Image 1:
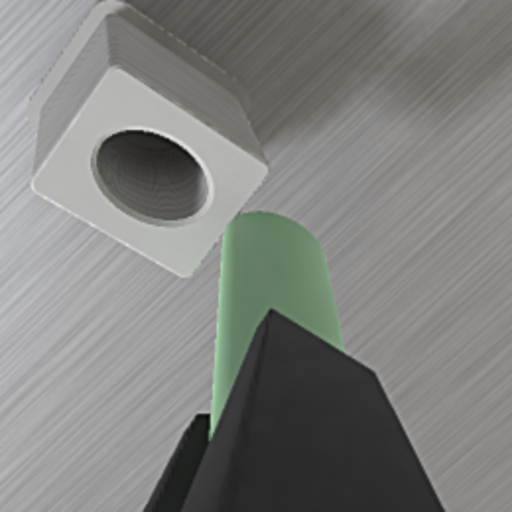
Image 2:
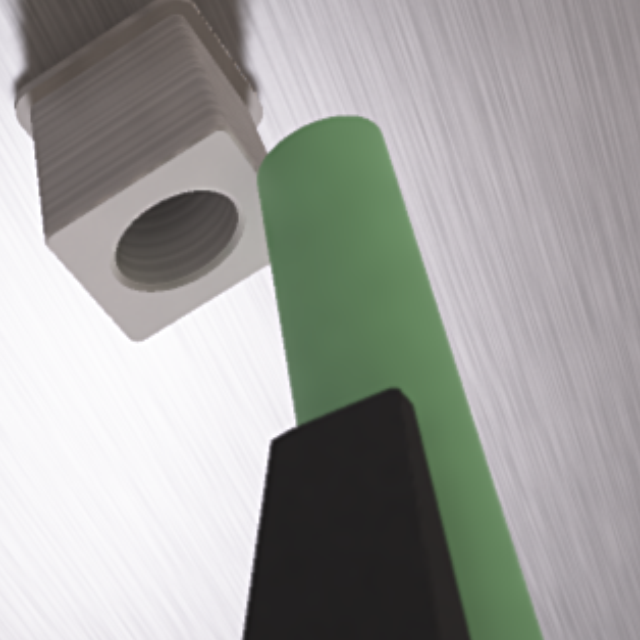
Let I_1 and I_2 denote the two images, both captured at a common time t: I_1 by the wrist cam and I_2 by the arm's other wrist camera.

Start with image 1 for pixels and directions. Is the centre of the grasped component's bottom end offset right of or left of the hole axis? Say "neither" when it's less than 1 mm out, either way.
Right
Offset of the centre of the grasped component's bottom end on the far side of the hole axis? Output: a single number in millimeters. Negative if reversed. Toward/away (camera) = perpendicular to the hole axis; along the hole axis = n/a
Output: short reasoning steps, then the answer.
Image 1: leading end at (275, 253), hole at (153, 178)
Image 2: leading end at (319, 161), hole at (177, 241)
Let g be the gap along the axis, d the offset away from image 1's camera, and s the offset to the right in image 1
s ≈ 12.6 mm
In image 1 it looks 12.7 mm out along the axis: 0.35 g + 0.93 d - 0.12 s = 12.7
In image 2 it looks -4.2 mm out along the axis: 0.57 g + 0.28 d - 0.77 s = -4.2
Solving: g = 2.6 mm, d = 14.3 mm
=> 14.3
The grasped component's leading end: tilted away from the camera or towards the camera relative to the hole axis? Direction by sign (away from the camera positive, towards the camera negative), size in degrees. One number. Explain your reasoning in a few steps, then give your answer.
Leading end at (275, 253)
10 mm back along its center line: (277, 281)
If it were straight, that would be at (288, 285)
The difference has a component of 6.7 px towards the camera
At about 6.89 px/mm, that's 6.7 / 6.89 = 1.0 mm
Its back end leans asin(1.0 / 10) = 6° that way, so its leading end points away from the camera
=> 6
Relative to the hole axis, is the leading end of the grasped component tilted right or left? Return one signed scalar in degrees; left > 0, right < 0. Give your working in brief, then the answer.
Leading end at (275, 253)
10 mm back along its center line: (277, 281)
If it were straight, that would be at (288, 285)
The difference has a component of 9.3 px left
At about 7.81 px/mm, that's 9.3 / 7.81 = 1.2 mm
Its back end leans asin(1.2 / 10) = 7° that way, so its leading end points right
=> -7
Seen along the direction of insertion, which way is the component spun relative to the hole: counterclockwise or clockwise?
It's spun counterclockwise.
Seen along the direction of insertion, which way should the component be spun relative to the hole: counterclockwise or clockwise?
It should be spun clockwise.
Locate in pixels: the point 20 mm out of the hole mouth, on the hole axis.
(164, 238)
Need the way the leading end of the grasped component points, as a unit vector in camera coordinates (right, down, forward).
[-0.10, -0.36, 0.93]
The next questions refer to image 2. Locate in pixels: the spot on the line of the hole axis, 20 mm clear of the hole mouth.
(208, 348)
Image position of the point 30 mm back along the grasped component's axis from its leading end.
(365, 353)
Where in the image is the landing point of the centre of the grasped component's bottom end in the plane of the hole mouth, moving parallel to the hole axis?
(313, 150)
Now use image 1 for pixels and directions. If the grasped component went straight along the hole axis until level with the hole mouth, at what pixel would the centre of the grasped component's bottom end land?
(272, 245)
